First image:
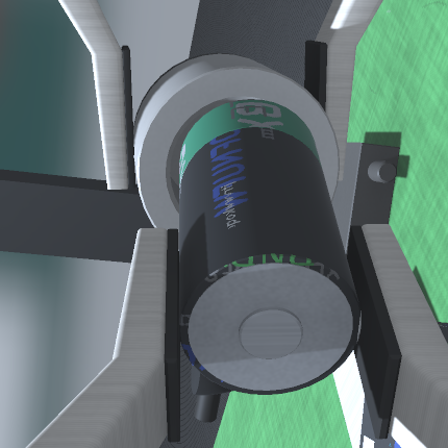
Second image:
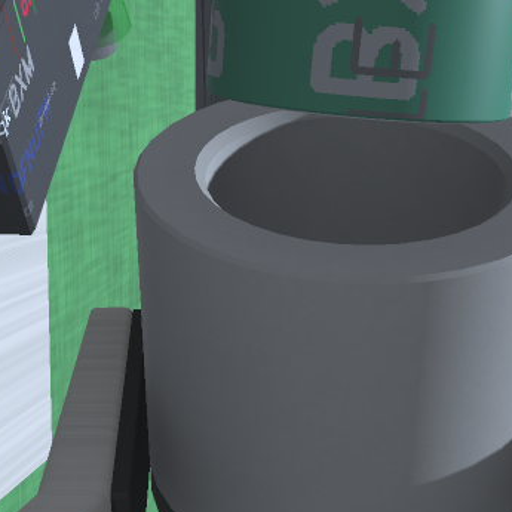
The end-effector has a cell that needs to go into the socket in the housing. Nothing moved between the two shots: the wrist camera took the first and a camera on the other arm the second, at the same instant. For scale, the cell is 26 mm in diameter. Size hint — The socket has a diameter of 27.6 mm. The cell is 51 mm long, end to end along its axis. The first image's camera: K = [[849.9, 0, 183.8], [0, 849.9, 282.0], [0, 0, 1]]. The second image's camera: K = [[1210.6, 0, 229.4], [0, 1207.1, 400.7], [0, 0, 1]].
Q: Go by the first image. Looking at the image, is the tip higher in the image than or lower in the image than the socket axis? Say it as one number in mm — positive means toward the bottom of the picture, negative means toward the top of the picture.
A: -3.3

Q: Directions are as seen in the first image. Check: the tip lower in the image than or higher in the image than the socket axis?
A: Higher

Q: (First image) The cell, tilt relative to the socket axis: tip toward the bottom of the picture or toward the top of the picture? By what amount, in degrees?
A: Up, 17.3 deg

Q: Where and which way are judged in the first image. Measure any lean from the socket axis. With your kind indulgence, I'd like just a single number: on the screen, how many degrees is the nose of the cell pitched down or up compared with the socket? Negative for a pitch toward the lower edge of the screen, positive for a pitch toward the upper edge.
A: +17.3°

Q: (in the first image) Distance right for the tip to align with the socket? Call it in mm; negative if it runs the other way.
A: -0.5

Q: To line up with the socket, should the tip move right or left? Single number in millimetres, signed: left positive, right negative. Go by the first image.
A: 0.5
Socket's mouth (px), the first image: (239, 171)
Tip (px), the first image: (248, 162)
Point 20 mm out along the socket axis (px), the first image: (255, 194)
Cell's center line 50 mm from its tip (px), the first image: (270, 330)
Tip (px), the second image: (356, 105)
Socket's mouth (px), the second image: (355, 167)
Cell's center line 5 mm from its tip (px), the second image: (363, 45)
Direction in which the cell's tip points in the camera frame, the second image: [-0.08, 0.94, 0.32]
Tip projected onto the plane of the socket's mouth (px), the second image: (352, 183)
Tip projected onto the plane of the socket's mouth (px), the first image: (242, 154)

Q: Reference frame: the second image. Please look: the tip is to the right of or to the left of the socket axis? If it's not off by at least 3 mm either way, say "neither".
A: neither

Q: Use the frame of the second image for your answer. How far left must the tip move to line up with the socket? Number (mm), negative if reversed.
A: -0.2

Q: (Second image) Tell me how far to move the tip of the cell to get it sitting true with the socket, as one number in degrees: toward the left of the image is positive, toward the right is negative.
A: -3.0°

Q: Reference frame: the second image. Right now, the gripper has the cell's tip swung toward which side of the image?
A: Left

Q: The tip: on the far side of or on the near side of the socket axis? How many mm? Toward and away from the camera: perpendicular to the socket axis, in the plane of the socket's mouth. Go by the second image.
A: Near side, 3.4 mm
